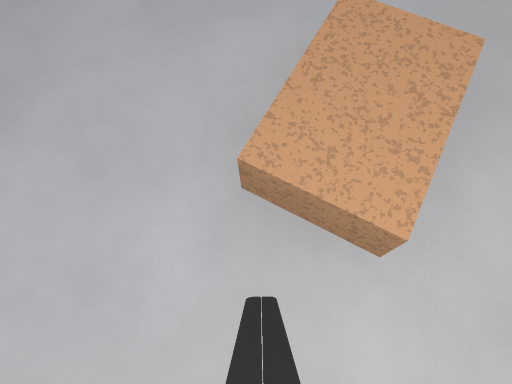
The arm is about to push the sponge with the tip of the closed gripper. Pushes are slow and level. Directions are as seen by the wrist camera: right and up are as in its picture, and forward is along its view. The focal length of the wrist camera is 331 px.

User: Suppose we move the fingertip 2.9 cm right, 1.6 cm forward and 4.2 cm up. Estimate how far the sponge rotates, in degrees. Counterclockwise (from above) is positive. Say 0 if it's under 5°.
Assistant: 0

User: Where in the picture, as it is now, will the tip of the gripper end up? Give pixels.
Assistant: (334, 182)

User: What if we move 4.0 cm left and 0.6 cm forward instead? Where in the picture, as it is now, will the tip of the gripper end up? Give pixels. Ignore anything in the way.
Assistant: (148, 297)
